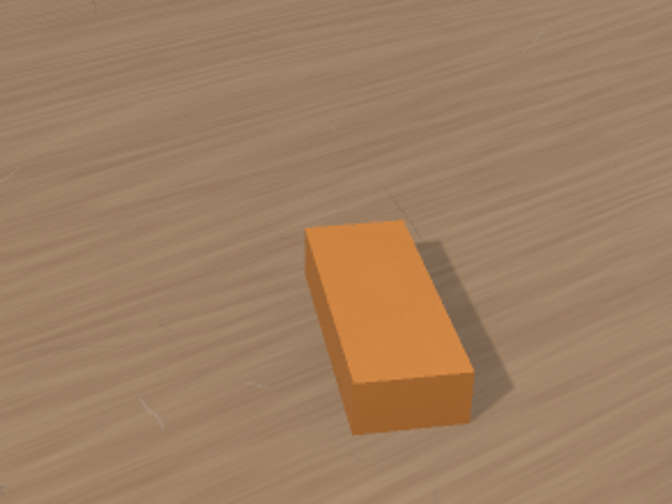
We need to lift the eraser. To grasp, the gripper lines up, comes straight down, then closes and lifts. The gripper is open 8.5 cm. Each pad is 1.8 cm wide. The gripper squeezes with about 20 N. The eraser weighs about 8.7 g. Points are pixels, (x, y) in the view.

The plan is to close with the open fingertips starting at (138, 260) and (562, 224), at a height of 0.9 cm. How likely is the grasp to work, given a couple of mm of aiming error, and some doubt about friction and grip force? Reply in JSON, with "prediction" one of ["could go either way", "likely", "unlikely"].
{"prediction": "could go either way"}
